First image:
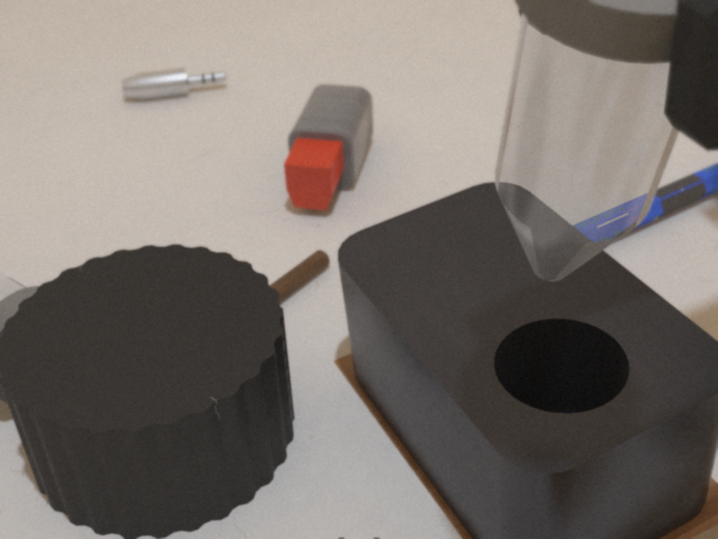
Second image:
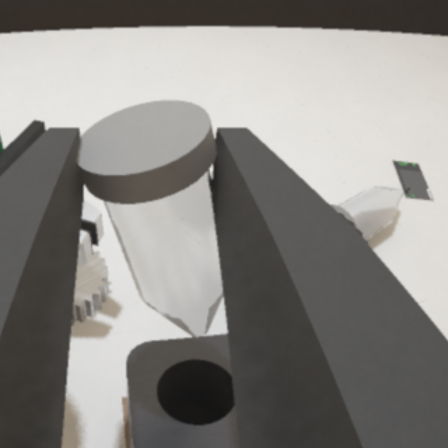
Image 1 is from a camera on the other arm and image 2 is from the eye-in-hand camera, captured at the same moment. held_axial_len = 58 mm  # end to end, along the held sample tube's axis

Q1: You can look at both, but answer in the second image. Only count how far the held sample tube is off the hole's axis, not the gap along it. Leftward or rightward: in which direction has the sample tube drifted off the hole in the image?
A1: Leftward
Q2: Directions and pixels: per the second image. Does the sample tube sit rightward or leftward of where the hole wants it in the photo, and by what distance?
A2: Leftward, 2.0 mm
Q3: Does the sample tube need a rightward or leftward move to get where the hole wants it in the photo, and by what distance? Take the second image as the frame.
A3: Rightward, 2.0 mm
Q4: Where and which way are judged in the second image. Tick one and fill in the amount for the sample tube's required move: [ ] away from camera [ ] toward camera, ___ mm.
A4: Toward camera, 3.4 mm
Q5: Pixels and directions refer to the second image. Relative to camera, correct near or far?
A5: Near
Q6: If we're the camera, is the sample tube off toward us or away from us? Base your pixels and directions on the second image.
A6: away from us
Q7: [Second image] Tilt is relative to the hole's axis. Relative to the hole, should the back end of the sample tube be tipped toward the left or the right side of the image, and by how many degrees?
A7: Toward the right side, 14 degrees
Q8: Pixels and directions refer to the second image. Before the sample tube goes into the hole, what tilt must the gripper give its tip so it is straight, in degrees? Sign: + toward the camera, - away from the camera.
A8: +3°
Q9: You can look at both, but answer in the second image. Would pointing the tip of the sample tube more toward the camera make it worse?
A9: No
